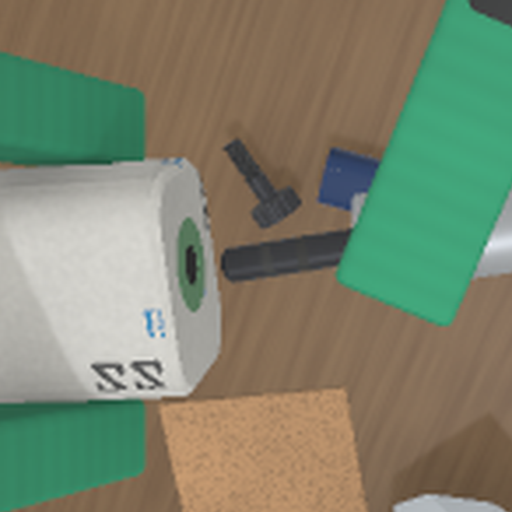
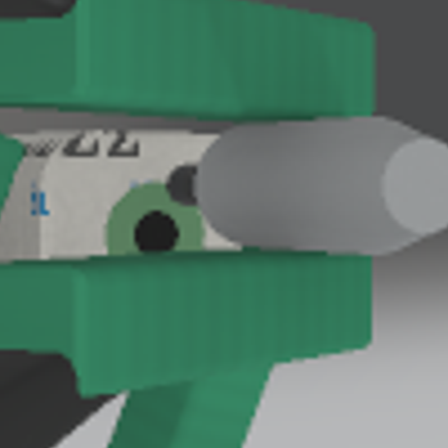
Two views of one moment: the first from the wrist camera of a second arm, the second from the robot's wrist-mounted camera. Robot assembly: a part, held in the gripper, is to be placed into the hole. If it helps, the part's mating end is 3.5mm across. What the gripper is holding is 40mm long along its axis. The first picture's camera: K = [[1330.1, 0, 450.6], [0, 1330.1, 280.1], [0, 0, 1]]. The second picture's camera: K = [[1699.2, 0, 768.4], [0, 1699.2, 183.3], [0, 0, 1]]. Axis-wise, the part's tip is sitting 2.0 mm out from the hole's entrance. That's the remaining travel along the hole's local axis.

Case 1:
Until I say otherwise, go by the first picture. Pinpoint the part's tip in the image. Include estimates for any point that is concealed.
[224, 266]

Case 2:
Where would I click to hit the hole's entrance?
[191, 264]

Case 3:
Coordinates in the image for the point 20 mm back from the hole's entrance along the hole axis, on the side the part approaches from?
[400, 252]

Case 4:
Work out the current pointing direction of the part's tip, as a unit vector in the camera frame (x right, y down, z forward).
[-0.98, 0.15, 0.12]

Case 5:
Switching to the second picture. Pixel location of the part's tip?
[184, 185]

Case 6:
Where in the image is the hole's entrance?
[156, 234]

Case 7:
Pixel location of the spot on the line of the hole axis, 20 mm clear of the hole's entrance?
[281, 240]

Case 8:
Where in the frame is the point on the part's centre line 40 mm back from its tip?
[422, 185]

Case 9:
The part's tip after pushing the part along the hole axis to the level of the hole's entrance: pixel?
[172, 184]

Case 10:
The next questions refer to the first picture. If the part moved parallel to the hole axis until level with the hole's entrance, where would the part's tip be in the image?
[204, 267]

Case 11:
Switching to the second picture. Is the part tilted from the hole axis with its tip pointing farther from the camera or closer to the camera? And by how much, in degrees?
farther, 5.7°

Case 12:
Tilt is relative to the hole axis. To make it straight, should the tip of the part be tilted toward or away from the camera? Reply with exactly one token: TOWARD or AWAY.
TOWARD

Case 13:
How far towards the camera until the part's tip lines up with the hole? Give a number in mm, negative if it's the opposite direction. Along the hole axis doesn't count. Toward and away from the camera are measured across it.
+1.3

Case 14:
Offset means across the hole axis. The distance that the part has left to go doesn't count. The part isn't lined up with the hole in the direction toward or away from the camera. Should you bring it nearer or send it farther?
Nearer

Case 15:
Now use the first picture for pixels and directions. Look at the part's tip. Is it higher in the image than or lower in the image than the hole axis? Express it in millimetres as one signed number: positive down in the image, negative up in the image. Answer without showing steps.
+0.3

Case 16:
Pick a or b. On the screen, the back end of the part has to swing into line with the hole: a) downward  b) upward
a

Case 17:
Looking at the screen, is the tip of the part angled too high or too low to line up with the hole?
Too low
